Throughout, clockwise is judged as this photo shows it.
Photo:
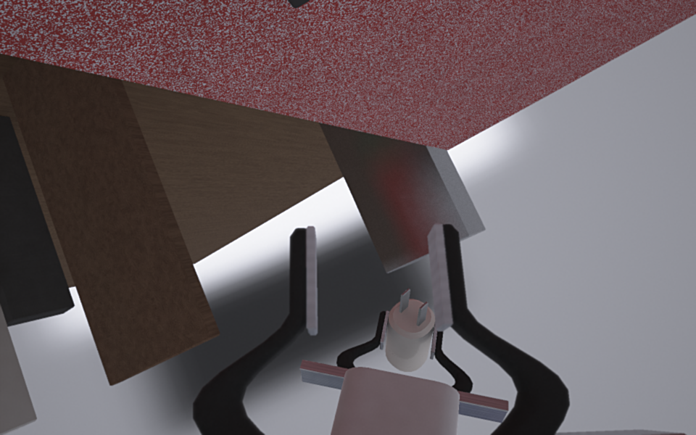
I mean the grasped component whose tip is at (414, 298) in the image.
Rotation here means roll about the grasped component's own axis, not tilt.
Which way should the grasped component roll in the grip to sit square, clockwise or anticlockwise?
anticlockwise
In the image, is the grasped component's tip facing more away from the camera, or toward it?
toward
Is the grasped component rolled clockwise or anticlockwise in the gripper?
clockwise
